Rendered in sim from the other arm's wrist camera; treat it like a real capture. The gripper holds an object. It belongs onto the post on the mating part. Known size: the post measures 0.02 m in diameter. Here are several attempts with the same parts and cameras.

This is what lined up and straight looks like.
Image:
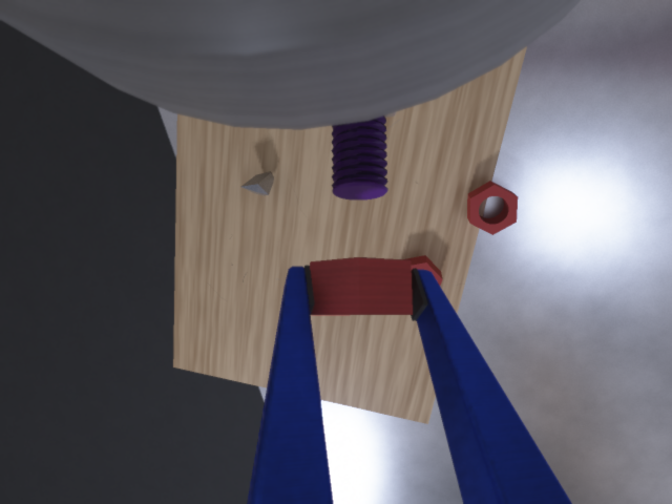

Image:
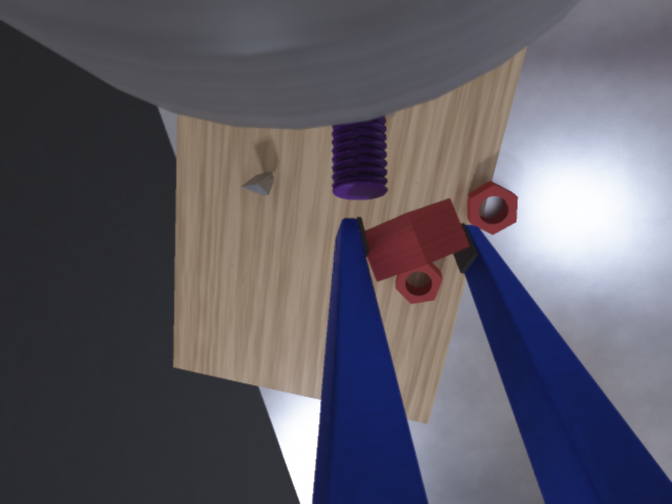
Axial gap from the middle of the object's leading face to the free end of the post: 8.7 mm

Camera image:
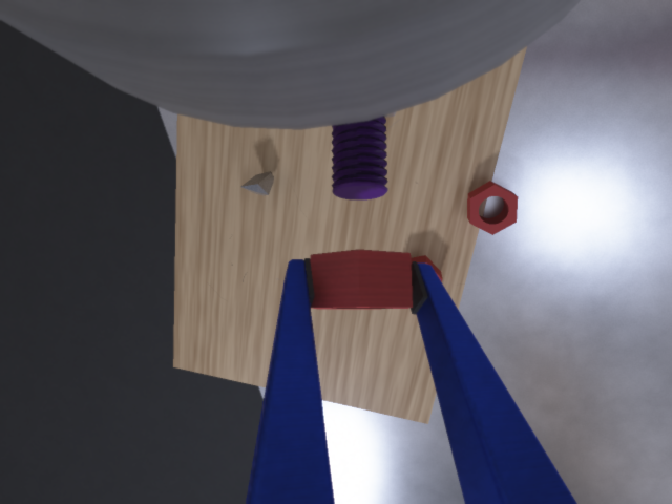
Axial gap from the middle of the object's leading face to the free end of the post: 22.6 mm

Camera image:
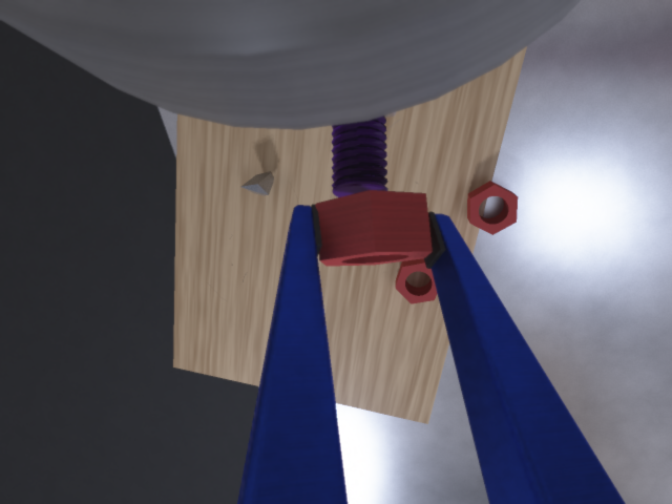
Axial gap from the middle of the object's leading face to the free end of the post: 8.2 mm

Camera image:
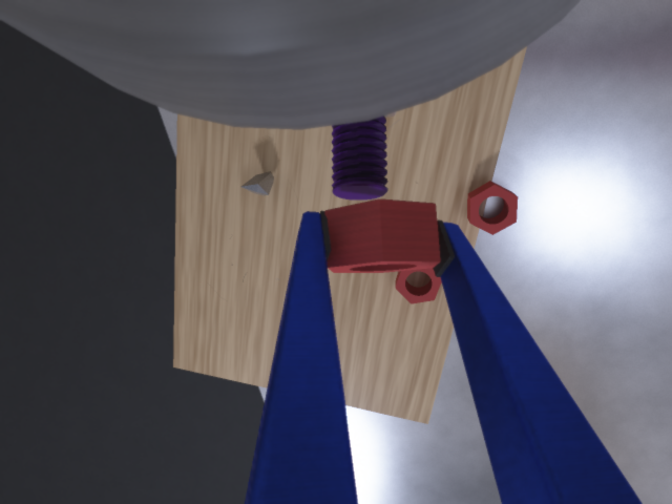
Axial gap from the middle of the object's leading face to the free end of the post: 10.8 mm

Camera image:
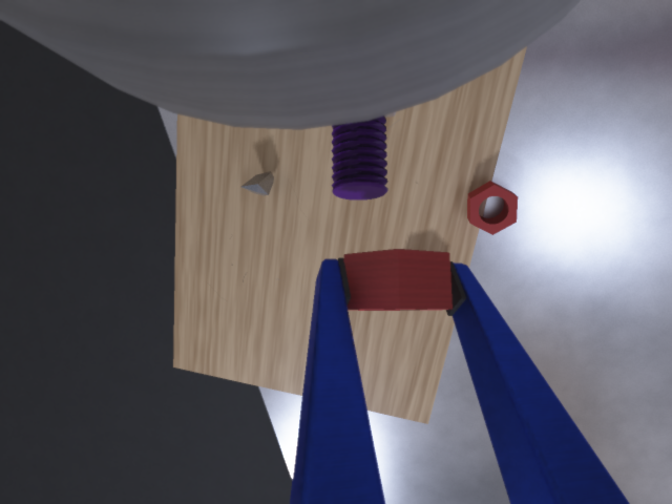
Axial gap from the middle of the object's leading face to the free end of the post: 23.3 mm

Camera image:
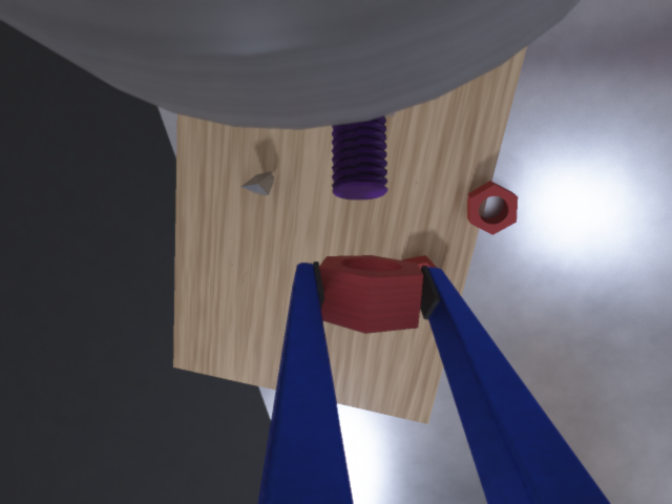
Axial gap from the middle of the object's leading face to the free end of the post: 25.5 mm

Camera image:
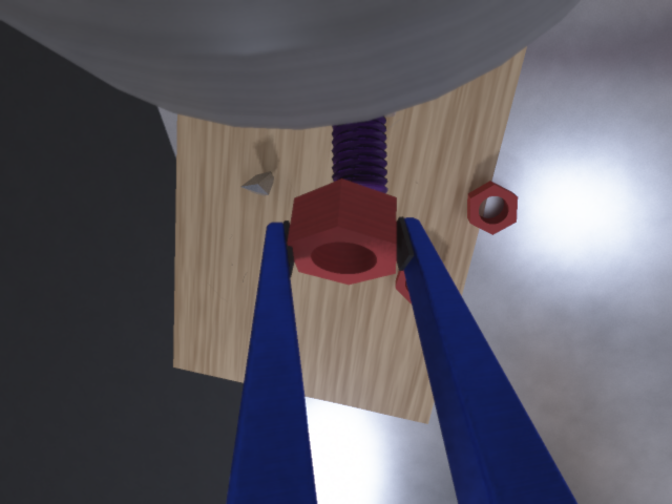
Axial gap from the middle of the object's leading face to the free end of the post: 9.0 mm
